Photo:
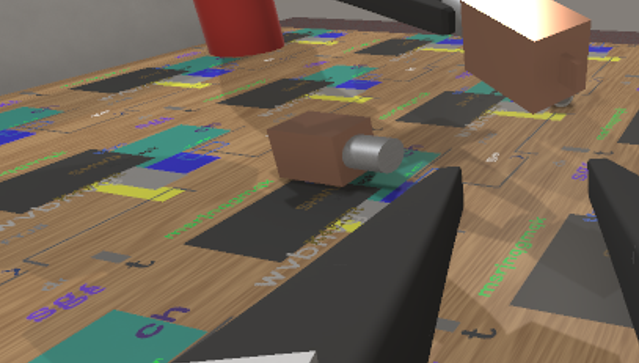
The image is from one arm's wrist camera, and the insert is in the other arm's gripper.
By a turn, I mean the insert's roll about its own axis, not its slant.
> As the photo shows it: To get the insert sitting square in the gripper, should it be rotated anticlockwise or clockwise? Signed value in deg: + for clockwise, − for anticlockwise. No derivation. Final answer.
6.5
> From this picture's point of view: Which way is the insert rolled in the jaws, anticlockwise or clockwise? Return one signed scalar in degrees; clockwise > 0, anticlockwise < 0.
-6.5
